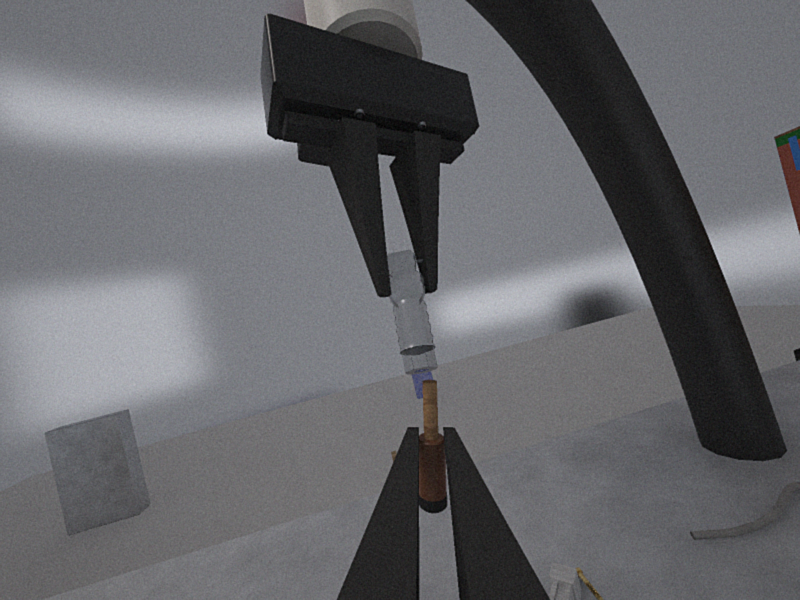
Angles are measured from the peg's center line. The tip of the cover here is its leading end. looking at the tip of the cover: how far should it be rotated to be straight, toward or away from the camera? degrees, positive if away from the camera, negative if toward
+23.0°
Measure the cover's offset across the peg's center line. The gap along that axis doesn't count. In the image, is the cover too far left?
Yes
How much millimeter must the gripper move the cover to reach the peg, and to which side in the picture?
3.5 mm to the right
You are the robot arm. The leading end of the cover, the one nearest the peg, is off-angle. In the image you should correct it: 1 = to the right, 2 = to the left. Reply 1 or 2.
2
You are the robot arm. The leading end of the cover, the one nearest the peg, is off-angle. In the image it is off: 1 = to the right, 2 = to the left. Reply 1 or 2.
1
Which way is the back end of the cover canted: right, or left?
It's canted left.
